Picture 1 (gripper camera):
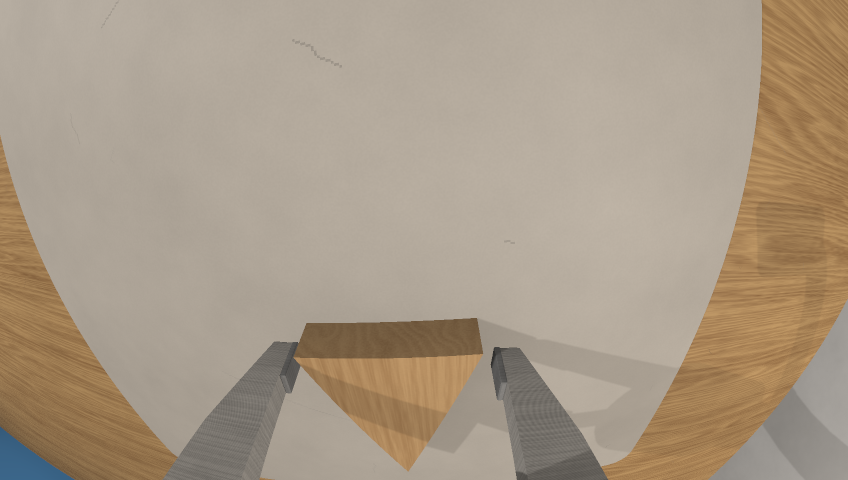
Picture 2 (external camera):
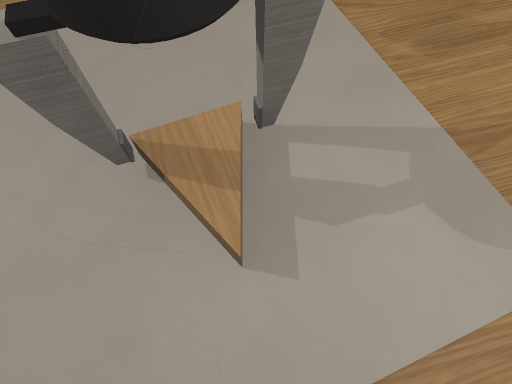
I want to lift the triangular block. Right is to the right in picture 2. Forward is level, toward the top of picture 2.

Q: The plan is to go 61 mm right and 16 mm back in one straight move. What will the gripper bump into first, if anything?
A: The triangular block
